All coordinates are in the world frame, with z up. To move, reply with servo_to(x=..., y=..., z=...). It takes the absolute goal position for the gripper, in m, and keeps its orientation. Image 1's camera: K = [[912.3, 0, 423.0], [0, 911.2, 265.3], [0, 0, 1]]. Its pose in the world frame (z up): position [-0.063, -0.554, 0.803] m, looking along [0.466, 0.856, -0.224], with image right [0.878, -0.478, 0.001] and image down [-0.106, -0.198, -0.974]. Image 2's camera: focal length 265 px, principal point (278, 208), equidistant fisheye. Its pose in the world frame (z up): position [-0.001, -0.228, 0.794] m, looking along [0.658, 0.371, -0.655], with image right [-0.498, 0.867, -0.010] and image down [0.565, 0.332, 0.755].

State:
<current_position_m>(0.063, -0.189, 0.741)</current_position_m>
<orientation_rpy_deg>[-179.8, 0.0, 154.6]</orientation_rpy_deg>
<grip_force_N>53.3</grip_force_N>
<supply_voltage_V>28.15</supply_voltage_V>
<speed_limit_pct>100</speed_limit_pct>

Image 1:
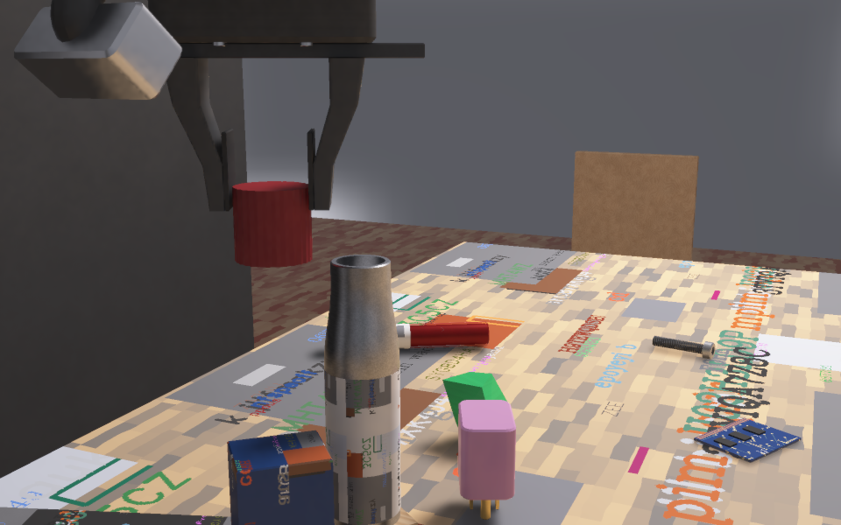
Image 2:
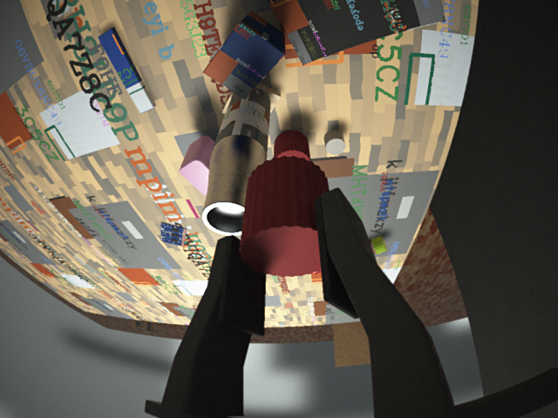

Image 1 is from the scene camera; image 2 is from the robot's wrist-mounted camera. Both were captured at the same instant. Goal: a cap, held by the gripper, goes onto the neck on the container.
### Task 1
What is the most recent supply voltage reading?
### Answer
28.15 V
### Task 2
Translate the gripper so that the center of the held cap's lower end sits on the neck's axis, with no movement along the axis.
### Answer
servo_to(x=0.098, y=-0.202, z=0.741)
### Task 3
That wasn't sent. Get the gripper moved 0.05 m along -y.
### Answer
servo_to(x=0.063, y=-0.239, z=0.741)
